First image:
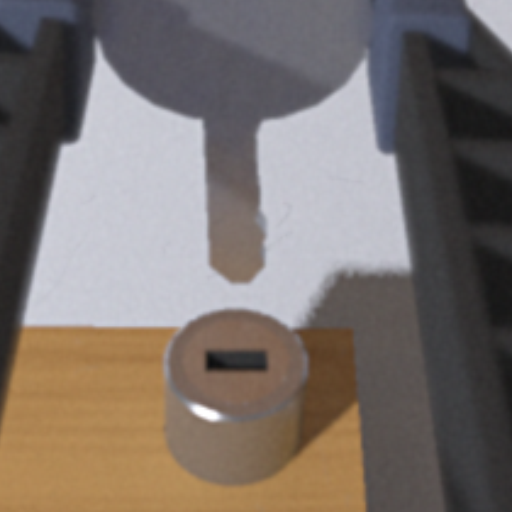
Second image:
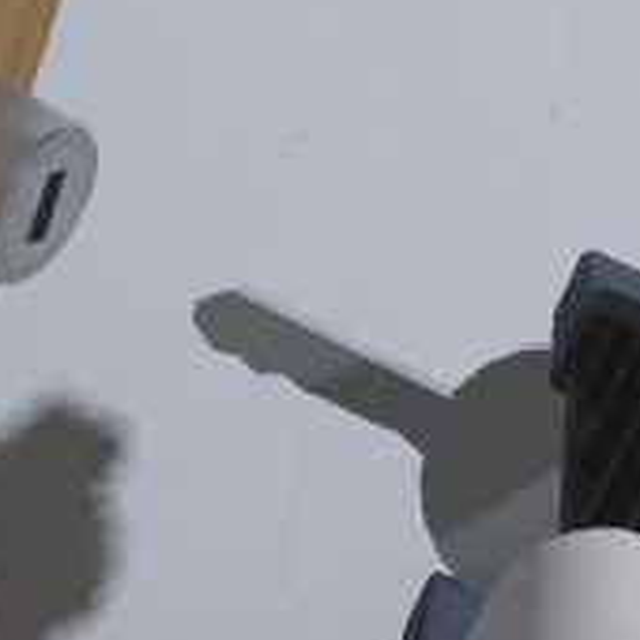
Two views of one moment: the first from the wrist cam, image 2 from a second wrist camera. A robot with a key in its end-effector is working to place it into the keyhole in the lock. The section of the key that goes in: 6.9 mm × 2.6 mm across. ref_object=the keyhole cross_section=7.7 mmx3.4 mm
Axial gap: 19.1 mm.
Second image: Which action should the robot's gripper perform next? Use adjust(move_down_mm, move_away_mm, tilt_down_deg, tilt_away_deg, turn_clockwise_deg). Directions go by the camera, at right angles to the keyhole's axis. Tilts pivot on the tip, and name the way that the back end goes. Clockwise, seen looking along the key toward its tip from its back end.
adjust(-1.2, 2.8, 2, 1, -1)
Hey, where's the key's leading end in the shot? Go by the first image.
[240, 275]
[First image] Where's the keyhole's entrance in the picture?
[236, 360]
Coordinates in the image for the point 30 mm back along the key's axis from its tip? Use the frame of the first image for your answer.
[235, 78]
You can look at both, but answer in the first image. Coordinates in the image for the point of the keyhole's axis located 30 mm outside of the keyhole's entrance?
[243, 188]
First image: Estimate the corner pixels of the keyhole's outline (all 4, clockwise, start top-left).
[204, 349], [267, 350], [267, 372], [204, 371]
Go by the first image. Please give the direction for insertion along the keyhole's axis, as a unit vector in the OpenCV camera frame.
[-0.06, 0.74, 0.67]
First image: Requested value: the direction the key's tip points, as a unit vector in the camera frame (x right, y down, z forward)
[-0.01, 0.74, 0.67]
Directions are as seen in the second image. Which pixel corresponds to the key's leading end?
[201, 307]
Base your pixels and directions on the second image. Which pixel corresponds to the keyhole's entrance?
[46, 206]
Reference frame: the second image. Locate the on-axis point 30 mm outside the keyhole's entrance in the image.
[313, 355]
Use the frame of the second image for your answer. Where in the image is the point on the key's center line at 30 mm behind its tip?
[480, 447]
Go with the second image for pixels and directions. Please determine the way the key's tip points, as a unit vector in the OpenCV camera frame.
[-0.89, -0.45, 0.07]
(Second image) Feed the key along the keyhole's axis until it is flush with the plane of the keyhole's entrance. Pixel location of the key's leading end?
[29, 211]
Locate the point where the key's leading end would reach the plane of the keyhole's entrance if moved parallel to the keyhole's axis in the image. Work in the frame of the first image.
[236, 381]
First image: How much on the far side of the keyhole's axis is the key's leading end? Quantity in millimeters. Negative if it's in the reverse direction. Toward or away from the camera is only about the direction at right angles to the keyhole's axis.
-3
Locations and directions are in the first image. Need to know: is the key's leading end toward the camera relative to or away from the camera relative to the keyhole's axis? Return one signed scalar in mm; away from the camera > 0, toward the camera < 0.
-3
